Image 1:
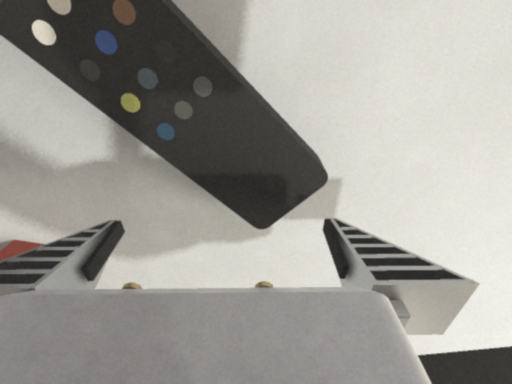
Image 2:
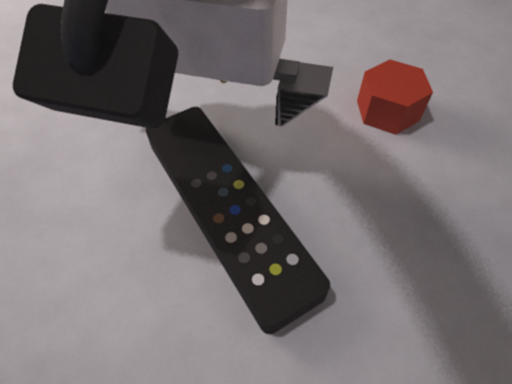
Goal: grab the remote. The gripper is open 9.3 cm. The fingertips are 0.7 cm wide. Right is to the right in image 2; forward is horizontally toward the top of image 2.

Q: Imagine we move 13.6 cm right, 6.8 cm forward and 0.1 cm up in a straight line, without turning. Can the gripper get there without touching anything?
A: No.
